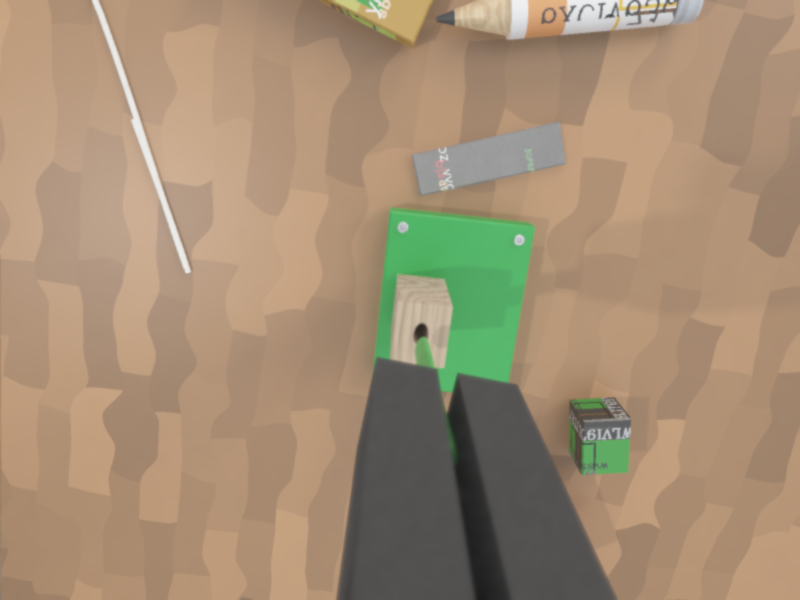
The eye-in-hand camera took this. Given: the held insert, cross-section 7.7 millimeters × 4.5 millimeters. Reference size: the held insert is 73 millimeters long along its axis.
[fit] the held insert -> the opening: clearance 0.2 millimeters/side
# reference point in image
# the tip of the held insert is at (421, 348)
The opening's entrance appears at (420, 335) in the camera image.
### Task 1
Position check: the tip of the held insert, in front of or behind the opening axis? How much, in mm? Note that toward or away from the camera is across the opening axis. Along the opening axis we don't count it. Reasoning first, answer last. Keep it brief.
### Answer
Tip at (421, 348), opening at (420, 335)
Gap along the axis ≈ 8.8 mm
Pushed straight in, it lands at (420, 339)
Its miss has a component of 3.8 px away from the viewer
Scale that way ≈ 2.91 px/mm
Offset = 3.8 / 2.91 = 1.3 mm
=> Behind, 1.3 mm
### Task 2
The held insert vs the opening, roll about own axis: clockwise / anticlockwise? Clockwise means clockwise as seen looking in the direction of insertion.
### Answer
Clockwise
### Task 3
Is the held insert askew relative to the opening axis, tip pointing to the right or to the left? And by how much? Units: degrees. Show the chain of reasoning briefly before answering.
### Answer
Tip at (421, 348)
10 mm back along its center line: (424, 358)
If it were straight, that would be at (423, 360)
The difference has a component of 1.0 px to the right
At about 3.39 px/mm, that's 1.0 / 3.39 = 0.3 mm
Its tail end leans asin(0.3 / 10) = 2° that way, so its tip points to the left
=> Left, 2°
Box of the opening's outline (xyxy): [413, 323, 428, 346]
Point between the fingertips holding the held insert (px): (435, 414)
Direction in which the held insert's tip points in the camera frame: [-0.03, -0.22, 0.97]
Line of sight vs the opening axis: 19°
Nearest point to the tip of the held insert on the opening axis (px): (421, 344)
